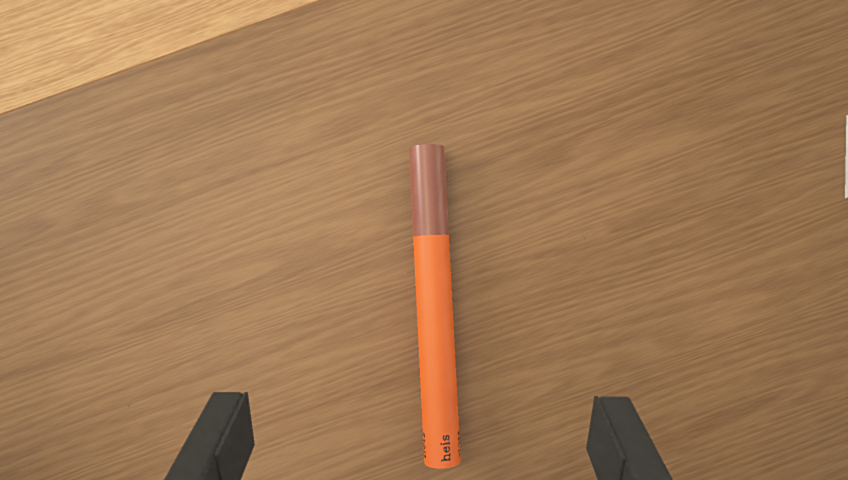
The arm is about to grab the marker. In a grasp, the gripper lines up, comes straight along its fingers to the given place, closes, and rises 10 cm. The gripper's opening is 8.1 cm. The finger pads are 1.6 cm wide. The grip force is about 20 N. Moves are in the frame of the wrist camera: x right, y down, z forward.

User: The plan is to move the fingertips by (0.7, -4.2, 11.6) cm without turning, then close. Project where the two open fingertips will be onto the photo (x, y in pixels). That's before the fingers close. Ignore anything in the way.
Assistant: (347, 241) and (528, 244)

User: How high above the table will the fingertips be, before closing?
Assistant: 0.8 cm

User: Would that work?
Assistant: Yes

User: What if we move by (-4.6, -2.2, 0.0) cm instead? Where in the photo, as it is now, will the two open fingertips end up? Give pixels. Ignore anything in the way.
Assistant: (57, 327) and (396, 331)

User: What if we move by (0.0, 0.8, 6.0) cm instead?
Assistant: (304, 385) and (537, 387)

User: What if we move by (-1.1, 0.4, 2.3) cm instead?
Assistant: (240, 407) and (527, 410)

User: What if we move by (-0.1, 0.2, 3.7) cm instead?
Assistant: (285, 387) and (550, 390)
